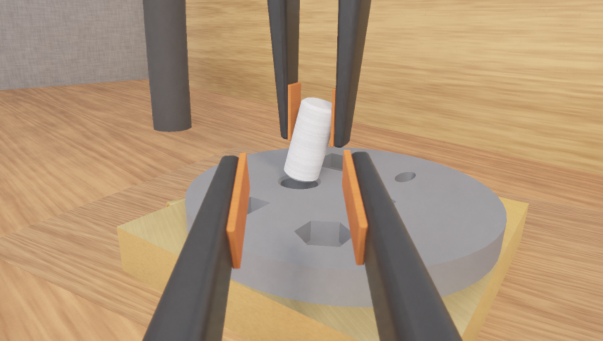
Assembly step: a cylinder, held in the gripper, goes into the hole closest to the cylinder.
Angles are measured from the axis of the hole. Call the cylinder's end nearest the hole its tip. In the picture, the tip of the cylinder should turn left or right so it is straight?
right
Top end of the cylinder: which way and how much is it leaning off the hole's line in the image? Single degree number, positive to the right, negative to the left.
13°
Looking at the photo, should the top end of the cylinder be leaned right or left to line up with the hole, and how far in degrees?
Left, 13°
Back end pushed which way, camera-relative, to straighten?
Away from the camera.
